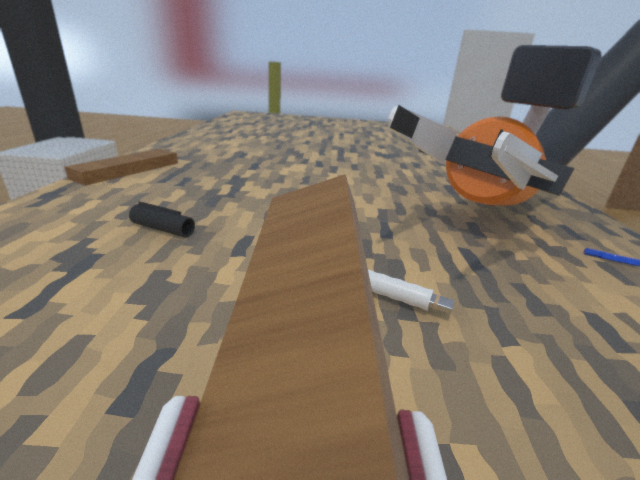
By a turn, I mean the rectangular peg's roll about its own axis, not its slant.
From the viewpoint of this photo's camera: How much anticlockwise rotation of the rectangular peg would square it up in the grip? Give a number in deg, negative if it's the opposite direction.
-23
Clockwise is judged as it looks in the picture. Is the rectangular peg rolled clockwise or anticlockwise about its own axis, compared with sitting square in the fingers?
anticlockwise
